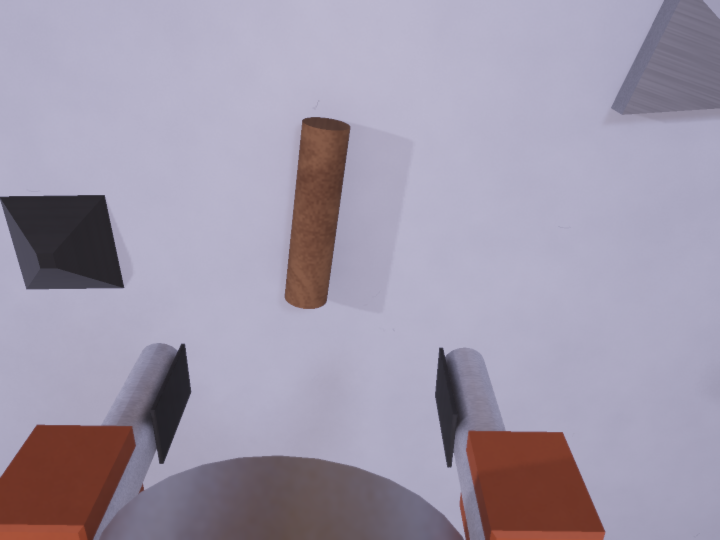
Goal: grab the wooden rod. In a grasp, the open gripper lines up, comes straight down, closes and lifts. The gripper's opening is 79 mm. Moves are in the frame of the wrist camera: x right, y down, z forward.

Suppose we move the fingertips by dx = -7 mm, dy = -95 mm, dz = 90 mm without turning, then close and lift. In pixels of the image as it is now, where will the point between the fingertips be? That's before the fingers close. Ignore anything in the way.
[311, 133]

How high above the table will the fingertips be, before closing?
7 mm

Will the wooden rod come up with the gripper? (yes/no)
yes

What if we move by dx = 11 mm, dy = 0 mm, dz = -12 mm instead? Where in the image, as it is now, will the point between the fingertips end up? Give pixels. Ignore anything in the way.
[347, 376]

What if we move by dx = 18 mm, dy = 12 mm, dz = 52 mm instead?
[368, 378]
